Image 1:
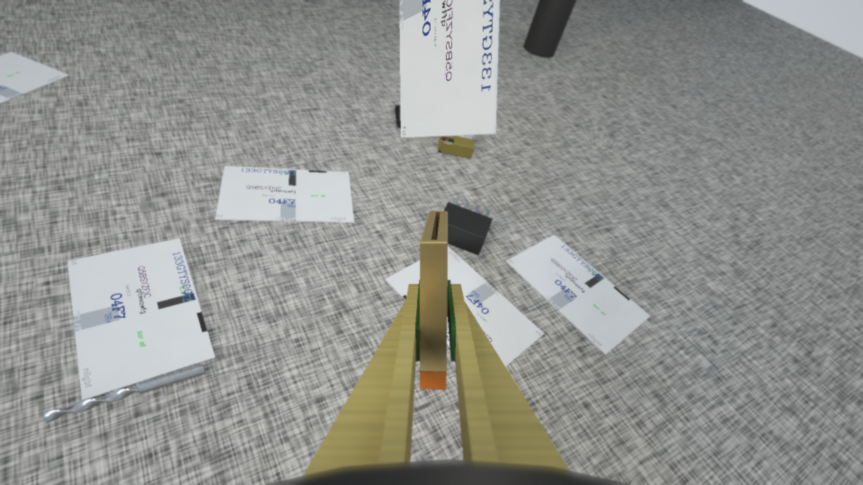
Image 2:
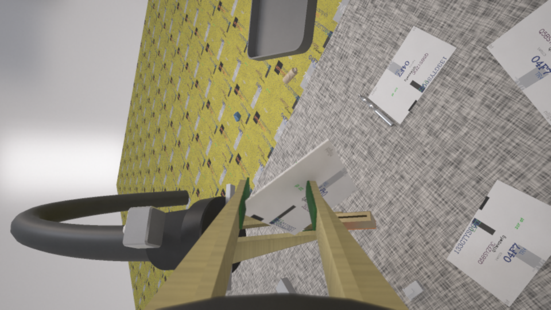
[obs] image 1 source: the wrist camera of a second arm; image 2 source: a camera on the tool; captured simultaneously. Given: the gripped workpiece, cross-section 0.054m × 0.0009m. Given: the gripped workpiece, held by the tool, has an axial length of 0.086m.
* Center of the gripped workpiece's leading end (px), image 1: [440, 136]
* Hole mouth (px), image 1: [436, 223]
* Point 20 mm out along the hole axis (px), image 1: [436, 159]
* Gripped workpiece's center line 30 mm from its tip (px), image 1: [441, 32]
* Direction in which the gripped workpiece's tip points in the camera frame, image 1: [0.00, 0.98, 0.20]
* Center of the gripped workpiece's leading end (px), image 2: [325, 212]
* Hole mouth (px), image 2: [330, 218]
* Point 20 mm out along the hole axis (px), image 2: [324, 212]
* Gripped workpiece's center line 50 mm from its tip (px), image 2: [304, 194]
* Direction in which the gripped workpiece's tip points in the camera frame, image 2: [0.38, 0.36, 0.85]
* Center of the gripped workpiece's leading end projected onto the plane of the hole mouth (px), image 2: [333, 219]
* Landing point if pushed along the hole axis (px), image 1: [440, 222]
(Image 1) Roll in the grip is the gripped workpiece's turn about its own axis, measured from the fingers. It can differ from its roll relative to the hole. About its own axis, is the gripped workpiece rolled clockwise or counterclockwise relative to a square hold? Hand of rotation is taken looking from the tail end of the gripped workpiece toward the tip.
Counterclockwise
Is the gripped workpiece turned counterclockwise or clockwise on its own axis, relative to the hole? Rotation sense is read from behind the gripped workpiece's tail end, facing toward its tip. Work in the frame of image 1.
Counterclockwise
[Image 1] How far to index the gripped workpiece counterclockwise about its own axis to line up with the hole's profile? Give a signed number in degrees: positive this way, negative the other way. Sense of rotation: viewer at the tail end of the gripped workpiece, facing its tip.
-32
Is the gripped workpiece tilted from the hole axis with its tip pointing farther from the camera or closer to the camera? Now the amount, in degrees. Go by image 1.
0 degrees
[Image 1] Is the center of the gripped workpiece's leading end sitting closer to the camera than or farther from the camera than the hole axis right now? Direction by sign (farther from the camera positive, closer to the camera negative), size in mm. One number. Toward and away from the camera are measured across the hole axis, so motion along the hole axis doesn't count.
2.2
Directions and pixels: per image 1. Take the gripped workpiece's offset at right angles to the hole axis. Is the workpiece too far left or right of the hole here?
right
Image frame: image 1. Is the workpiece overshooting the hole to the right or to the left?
right
